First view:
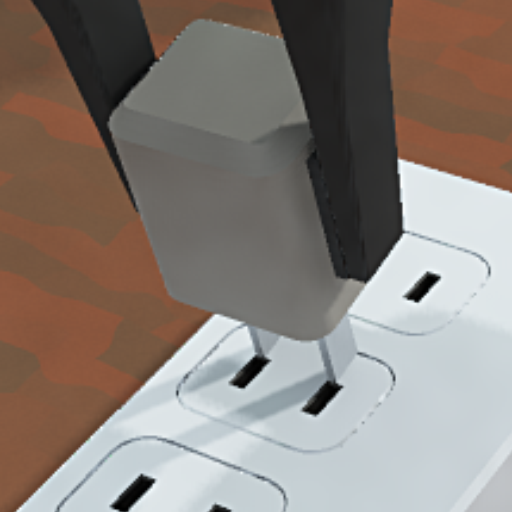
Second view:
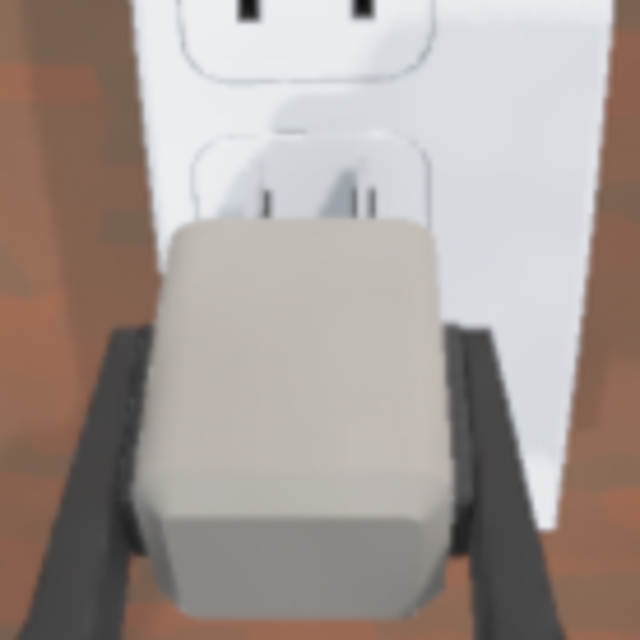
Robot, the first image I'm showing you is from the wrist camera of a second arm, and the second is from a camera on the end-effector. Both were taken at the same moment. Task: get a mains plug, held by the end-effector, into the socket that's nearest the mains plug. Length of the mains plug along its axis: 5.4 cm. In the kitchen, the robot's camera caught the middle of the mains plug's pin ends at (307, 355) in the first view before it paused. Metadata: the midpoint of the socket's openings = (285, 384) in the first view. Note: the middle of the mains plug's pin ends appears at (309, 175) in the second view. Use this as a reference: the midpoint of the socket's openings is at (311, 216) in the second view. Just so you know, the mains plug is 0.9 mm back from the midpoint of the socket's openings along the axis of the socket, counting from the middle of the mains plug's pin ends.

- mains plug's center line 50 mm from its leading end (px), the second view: (296, 533)
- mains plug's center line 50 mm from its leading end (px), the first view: (235, 104)
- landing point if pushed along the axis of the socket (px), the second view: (309, 171)
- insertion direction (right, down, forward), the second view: [-0.04, -0.51, 0.86]
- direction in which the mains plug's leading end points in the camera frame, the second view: [-0.01, -0.67, 0.74]
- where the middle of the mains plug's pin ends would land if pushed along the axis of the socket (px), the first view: (307, 360)
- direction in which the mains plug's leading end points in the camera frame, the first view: [0.18, 0.61, 0.77]

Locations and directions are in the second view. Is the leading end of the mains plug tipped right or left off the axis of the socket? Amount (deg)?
right, 1°

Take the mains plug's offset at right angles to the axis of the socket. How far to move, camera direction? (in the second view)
6.3 mm away from the camera.

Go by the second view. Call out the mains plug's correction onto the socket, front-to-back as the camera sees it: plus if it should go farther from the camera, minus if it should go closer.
+6.3 mm
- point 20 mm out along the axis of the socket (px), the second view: (311, 312)

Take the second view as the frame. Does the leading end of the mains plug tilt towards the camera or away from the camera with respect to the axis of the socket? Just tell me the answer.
towards
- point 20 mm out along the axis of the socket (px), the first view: (275, 277)

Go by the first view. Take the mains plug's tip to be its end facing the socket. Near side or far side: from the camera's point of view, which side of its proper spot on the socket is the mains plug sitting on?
Far side

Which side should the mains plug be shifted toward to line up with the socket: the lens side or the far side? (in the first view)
the lens side

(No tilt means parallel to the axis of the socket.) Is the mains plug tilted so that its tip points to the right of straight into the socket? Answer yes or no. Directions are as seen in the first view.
yes

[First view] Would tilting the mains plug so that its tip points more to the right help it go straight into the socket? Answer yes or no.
no
